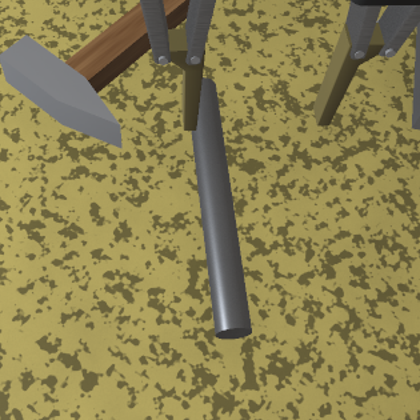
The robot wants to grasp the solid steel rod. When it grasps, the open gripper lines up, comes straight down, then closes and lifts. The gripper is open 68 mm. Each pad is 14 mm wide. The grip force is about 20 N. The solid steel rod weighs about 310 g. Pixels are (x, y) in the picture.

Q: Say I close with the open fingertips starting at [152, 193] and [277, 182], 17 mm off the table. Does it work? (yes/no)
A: no
